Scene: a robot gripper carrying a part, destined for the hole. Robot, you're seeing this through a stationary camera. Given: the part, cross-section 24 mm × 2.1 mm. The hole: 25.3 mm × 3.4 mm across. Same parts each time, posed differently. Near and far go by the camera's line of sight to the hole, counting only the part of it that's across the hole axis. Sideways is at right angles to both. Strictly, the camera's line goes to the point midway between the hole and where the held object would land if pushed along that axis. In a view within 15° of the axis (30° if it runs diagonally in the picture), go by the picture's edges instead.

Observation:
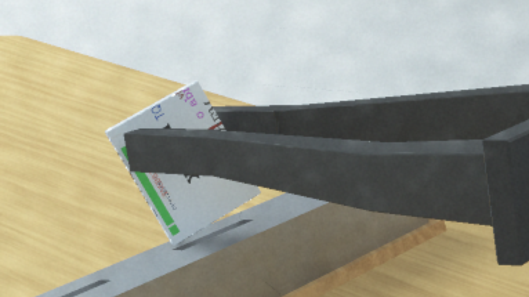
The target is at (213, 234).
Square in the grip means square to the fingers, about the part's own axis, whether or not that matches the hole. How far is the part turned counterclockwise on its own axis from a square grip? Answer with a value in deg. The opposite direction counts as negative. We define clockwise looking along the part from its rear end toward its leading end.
-33

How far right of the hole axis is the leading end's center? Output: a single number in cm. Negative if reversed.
+0.14

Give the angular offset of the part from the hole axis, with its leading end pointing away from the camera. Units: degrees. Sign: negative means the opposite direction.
+4

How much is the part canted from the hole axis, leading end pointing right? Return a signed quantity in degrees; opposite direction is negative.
+19

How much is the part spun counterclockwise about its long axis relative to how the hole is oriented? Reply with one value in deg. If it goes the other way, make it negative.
-32

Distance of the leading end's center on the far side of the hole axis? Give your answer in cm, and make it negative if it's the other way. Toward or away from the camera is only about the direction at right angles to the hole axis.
-0.14

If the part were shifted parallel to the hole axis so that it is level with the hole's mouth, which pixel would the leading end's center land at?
(220, 234)

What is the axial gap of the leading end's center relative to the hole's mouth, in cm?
0.41 cm

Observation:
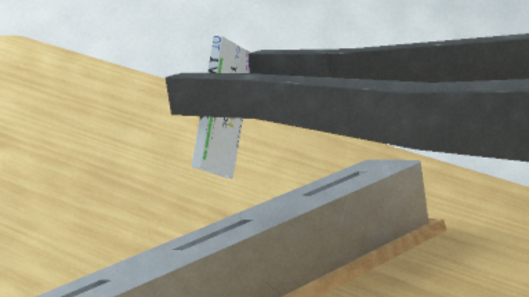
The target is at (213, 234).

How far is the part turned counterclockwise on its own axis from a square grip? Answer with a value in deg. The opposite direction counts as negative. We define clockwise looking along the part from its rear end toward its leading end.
+22

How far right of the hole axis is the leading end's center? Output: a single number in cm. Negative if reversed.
+0.21

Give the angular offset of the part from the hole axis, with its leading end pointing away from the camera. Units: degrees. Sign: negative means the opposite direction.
-15

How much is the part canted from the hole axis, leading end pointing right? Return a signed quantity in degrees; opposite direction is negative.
-18

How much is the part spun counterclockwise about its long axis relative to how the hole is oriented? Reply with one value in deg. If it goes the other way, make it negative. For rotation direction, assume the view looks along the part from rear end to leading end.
+23

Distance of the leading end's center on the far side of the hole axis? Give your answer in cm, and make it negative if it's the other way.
+0.02

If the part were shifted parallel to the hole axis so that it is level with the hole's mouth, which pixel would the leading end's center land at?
(222, 232)

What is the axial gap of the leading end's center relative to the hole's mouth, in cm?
1.51 cm

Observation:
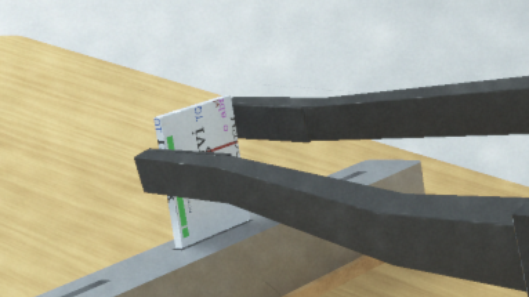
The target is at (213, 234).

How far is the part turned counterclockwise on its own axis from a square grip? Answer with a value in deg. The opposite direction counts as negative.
0

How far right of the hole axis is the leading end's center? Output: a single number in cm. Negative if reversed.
+0.01

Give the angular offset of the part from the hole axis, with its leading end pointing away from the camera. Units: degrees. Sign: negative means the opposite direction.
0

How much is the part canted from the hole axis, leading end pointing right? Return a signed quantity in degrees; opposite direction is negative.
0

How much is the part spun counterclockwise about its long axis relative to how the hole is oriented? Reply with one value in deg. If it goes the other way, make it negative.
0

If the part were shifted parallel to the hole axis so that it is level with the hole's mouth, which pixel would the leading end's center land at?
(214, 234)

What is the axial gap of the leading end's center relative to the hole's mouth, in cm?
0.02 cm

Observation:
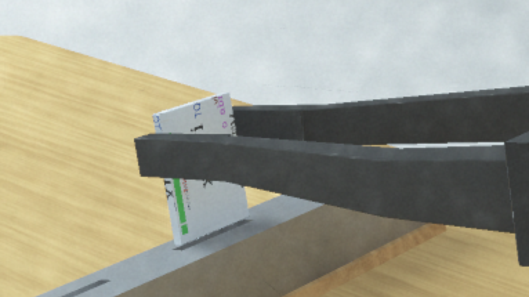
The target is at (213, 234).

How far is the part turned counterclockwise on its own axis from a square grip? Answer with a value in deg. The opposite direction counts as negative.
0

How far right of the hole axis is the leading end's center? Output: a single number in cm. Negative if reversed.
0.00

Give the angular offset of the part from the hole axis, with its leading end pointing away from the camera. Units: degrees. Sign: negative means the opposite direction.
0

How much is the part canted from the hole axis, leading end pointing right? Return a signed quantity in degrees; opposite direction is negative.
0

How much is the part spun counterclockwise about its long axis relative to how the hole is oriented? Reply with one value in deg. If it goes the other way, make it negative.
0

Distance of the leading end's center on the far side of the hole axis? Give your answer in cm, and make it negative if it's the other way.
0.00

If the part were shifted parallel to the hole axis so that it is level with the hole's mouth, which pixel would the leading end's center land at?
(213, 234)

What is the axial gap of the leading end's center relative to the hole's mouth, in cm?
0.10 cm

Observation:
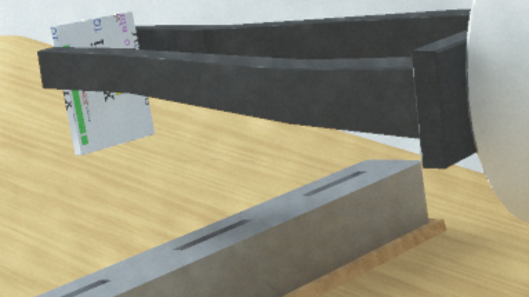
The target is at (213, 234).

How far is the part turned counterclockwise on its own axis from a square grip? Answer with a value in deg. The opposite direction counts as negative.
-6

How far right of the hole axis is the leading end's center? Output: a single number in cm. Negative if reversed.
-1.89

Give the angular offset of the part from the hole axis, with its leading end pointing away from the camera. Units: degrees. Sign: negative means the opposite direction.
-3

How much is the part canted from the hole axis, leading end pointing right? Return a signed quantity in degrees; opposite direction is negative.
+1

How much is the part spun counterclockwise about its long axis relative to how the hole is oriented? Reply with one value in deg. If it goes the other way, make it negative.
-1

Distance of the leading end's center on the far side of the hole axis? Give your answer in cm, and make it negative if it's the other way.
+2.26

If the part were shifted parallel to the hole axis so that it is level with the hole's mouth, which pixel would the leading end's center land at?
(130, 227)

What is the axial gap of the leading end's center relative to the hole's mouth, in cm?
2.16 cm

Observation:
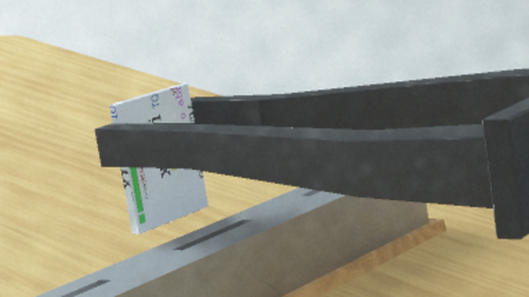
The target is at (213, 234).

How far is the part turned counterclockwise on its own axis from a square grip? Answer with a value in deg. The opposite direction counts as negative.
-4

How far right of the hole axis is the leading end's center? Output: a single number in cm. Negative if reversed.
-0.92

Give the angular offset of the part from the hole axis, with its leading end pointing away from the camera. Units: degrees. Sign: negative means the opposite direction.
0

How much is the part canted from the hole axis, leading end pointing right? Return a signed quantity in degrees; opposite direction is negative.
0

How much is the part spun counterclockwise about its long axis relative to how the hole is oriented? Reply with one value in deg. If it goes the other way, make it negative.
0

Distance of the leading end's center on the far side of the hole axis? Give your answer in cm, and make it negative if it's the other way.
+0.88

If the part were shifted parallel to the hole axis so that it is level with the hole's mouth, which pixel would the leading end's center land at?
(173, 232)

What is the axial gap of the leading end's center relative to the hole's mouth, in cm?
0.32 cm

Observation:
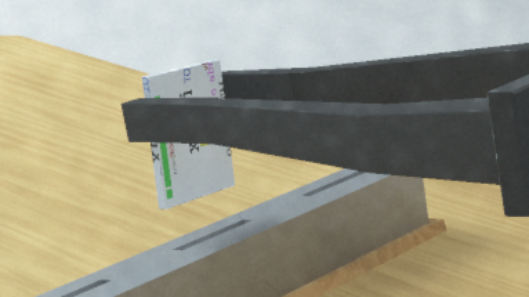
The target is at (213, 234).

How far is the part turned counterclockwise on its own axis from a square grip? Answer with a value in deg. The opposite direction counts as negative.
0

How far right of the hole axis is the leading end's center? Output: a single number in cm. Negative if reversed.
-0.22

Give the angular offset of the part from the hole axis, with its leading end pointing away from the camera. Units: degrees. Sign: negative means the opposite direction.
0

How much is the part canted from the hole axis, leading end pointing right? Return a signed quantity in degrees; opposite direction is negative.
-2

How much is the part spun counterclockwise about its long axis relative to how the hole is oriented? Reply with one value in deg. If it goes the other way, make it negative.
0

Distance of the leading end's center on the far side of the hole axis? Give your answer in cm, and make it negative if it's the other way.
+0.21

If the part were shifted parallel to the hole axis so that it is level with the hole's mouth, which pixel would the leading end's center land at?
(204, 234)

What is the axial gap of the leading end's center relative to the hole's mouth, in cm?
0.94 cm
